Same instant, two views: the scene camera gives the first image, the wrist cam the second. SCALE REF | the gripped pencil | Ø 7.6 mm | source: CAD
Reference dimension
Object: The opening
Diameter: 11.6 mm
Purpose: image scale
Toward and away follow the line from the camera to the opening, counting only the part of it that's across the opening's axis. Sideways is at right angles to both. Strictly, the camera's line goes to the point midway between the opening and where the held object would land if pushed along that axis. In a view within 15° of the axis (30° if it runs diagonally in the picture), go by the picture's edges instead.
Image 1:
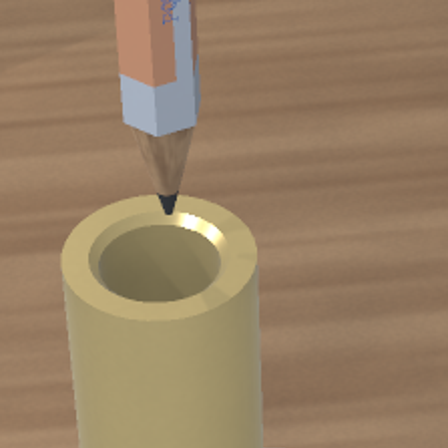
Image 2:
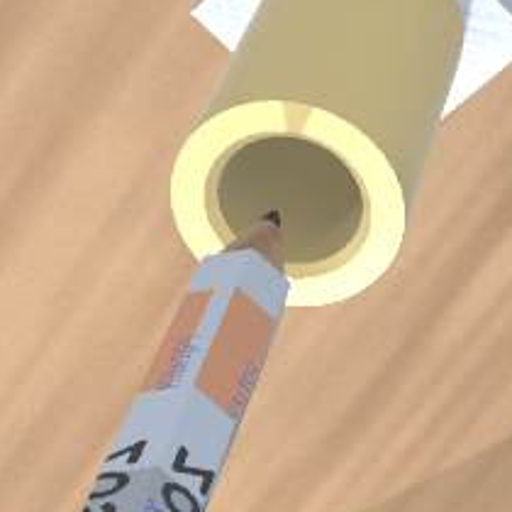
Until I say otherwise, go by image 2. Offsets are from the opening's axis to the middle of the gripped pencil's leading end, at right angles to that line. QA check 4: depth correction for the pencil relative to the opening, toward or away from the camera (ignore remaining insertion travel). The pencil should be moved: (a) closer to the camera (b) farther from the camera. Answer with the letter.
b
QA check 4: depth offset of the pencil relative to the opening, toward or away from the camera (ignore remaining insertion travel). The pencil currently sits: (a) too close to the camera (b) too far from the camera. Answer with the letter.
a
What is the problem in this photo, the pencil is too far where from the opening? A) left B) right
A
